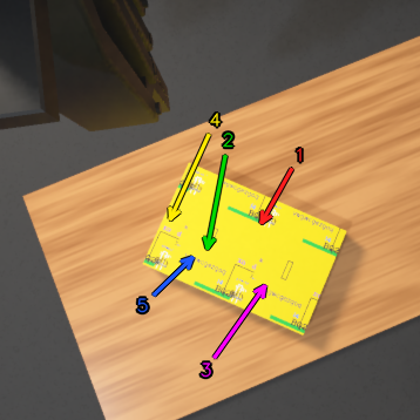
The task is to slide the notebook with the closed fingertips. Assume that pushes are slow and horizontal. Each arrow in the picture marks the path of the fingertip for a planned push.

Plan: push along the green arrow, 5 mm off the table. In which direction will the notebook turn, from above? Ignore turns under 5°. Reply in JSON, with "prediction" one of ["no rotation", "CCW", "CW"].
{"prediction": "CCW"}

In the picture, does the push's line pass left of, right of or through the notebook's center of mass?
Left of it

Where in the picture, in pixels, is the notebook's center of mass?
[245, 247]

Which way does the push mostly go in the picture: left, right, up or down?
down

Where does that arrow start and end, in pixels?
From [225, 156] to [207, 247]
